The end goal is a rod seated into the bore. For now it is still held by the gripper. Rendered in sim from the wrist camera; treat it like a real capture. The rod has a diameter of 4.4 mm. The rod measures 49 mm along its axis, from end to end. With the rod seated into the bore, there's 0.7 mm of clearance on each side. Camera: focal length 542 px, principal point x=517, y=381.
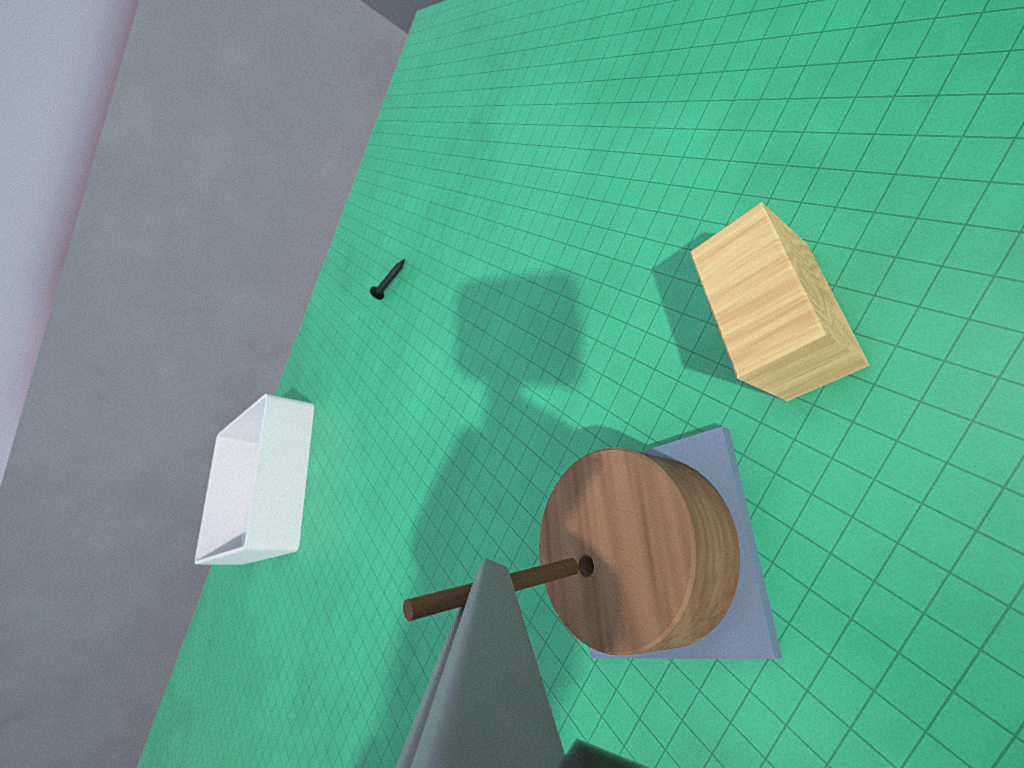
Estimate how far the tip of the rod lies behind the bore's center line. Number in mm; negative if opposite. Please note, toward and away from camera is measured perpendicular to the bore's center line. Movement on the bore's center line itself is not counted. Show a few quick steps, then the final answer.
Tip at x=572, y=566, bore at x=584, y=565
Gap along the axis ≈ 8.9 mm
Pushed straight in, it lands at x=594, y=566
Its miss has a component of 10.1 px toward the viewer
Scale that way ≈ 2.72 px/mm
Offset = 10.1 / 2.72 = 3.7 mm
Answer: -3.7
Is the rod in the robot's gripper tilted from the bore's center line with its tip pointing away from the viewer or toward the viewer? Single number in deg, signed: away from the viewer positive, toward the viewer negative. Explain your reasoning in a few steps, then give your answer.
If it were straight, the rod would be seen about 43° from end-on
It's seen about 47° from end-on
Its tail end leans 47 - 43 = 4° away from the viewer, so its tip points toward the viewer
Answer: -4
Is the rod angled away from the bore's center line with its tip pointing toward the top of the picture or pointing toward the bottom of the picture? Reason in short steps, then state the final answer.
Tip at x=572, y=566
30 mm back along its center line: x=480, y=590
If it were straight, that would be at x=484, y=565
The difference has a component of 26.1 px toward the bottom of the picture
At about 4.6 px/mm, that's 26.1 / 4.6 = 5.7 mm
Its tail end leans asin(5.7 / 30) = 11° that way, so its tip points toward the top of the picture
Answer: Up
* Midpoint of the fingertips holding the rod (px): x=482, y=586
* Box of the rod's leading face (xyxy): [567, 557, 578, 574]
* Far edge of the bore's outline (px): x=577, y=565
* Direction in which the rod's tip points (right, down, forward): [0.78, 0.02, 0.63]
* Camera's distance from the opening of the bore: 16.2 cm
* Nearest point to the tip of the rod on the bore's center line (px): x=562, y=565
